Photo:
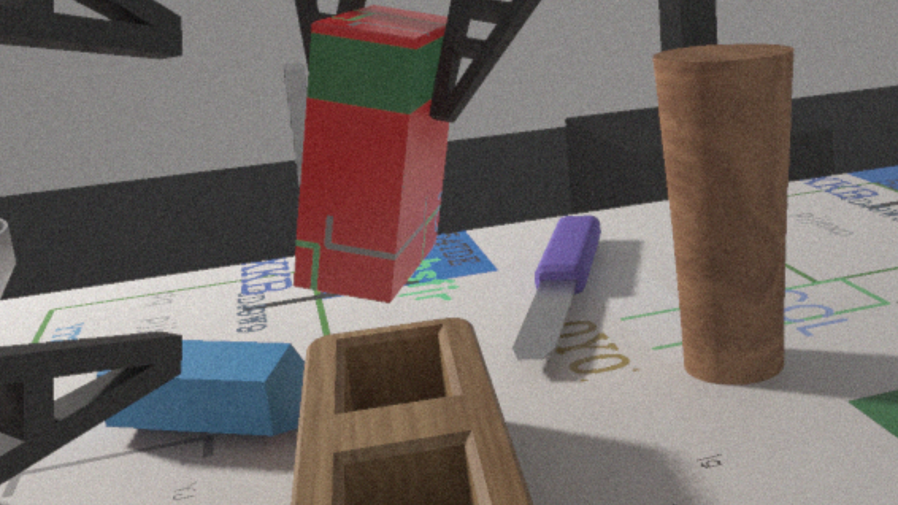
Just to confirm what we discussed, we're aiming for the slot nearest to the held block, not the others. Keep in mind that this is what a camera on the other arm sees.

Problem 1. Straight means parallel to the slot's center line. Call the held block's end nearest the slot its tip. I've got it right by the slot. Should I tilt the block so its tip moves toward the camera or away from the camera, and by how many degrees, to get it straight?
Tip toward the camera, 4.8°
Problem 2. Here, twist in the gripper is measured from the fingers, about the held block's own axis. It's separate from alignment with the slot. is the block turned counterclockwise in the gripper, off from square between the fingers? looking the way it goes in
yes
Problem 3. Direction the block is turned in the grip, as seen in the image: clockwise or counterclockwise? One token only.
counterclockwise
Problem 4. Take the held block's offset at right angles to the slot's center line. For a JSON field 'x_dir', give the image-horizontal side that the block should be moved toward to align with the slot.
right
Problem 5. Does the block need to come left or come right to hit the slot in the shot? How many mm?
Right, 2.9 mm
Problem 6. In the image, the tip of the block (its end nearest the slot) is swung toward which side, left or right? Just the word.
left
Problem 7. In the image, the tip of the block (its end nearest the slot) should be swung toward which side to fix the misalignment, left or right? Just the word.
right
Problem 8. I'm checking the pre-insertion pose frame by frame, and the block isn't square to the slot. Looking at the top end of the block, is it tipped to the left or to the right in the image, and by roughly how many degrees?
To the right, about 11.4°
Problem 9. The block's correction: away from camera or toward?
Away from the camera.
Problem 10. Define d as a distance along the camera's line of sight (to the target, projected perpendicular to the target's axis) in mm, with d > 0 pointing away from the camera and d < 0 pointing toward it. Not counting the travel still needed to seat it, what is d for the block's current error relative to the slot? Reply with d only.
-14.6
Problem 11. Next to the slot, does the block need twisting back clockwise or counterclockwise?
counterclockwise
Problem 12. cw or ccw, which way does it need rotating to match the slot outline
ccw
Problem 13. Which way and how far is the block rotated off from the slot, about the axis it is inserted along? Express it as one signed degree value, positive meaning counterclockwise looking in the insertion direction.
-18.2°
